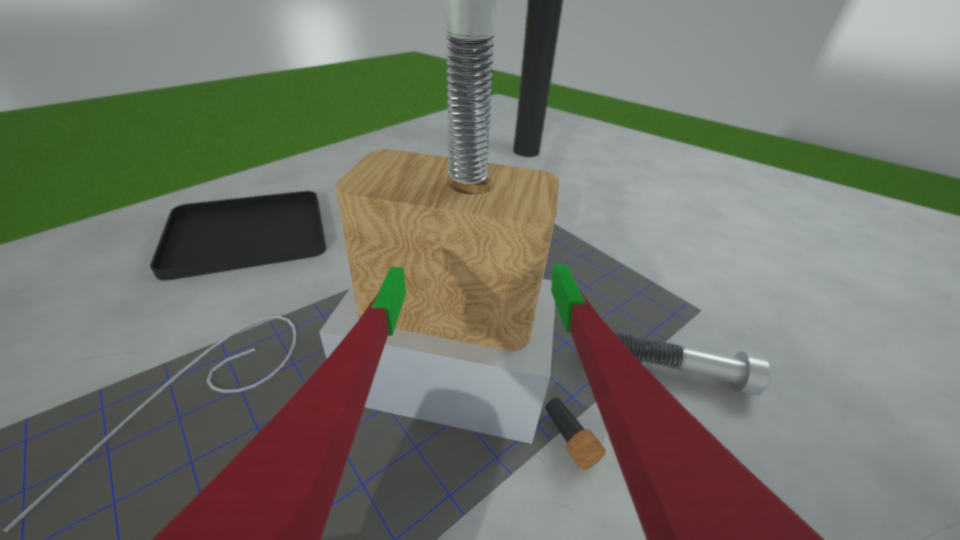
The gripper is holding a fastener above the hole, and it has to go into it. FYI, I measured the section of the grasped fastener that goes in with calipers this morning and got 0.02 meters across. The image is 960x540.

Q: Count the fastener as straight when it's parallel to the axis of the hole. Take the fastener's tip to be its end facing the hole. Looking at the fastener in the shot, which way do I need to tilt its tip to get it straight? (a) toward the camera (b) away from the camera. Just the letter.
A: a

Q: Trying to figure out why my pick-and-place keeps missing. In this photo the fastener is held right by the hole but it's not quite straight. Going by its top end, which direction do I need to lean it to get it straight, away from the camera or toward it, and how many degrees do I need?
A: Away from the camera, 5°

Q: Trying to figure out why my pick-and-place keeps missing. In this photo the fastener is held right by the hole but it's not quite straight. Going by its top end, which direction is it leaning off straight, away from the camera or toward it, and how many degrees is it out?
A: Toward the camera, 5°

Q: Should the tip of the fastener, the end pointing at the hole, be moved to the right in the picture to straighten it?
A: No

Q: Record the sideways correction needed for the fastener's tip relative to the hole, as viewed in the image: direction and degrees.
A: Left, 2°

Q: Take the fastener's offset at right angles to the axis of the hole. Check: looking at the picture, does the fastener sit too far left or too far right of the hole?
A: Too far left

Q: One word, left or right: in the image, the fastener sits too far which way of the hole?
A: left

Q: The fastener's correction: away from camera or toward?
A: Away from the camera.

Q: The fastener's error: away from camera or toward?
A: Toward the camera.
